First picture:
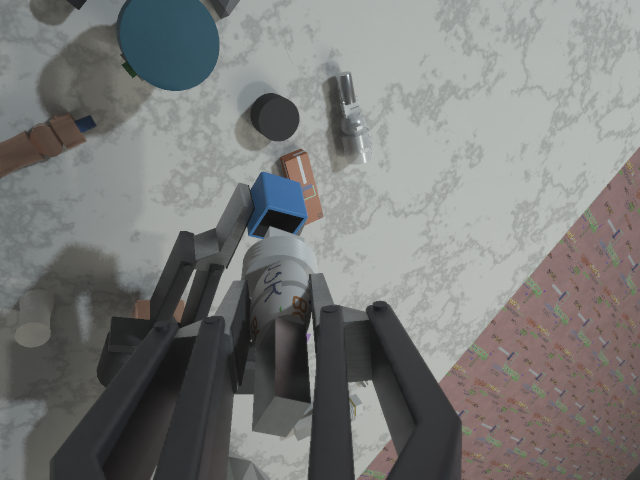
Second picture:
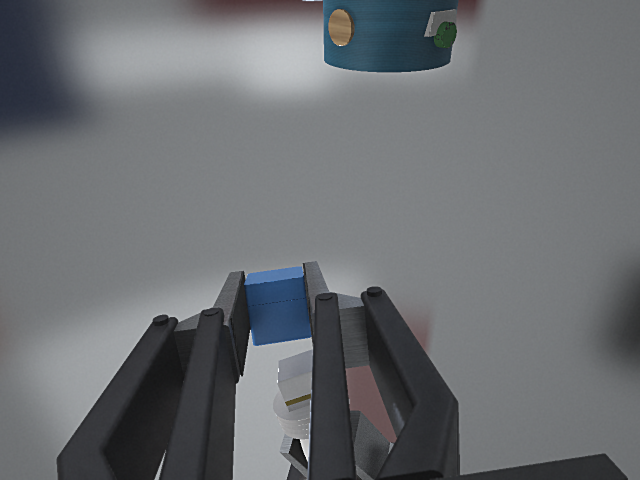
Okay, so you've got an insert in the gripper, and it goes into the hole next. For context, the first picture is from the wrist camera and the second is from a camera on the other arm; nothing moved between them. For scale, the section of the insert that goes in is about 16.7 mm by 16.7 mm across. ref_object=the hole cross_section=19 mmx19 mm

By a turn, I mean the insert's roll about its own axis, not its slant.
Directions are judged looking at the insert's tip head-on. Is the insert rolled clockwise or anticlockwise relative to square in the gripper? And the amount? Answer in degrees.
anticlockwise, 28°
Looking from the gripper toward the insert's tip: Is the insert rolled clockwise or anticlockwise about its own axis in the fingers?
clockwise
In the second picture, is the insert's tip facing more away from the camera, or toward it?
toward
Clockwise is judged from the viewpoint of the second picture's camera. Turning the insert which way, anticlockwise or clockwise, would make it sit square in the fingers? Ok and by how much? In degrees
clockwise, 28°
